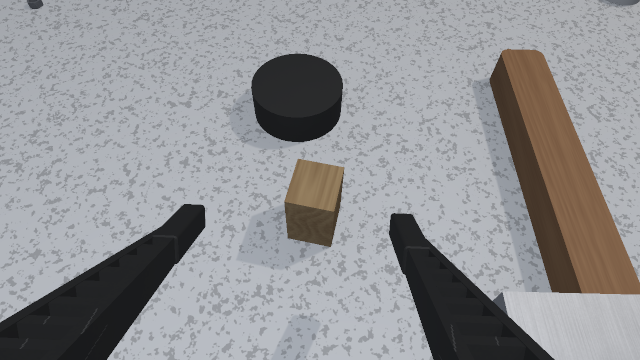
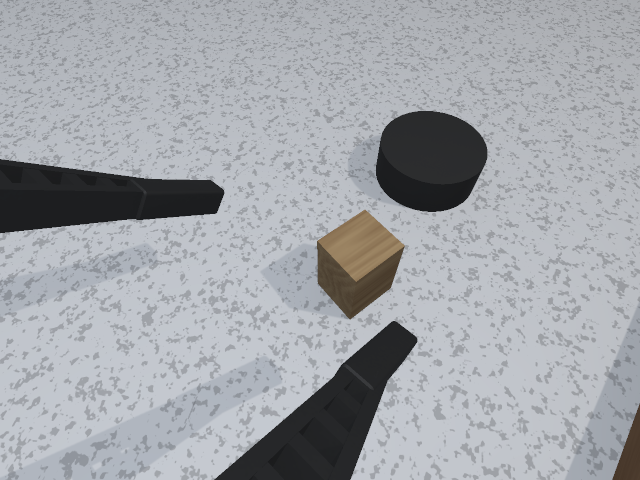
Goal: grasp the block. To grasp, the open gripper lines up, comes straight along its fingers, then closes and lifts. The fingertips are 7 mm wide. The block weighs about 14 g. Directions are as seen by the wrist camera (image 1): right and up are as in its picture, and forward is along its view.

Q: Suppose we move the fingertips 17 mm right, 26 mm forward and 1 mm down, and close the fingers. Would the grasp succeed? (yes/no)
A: no

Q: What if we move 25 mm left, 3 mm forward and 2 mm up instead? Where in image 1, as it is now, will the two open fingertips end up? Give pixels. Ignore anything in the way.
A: (146, 210) and (327, 218)

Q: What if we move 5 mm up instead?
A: (204, 204) and (388, 212)

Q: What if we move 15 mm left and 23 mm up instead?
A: (169, 159) and (353, 167)

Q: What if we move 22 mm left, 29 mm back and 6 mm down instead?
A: (116, 241) and (337, 251)
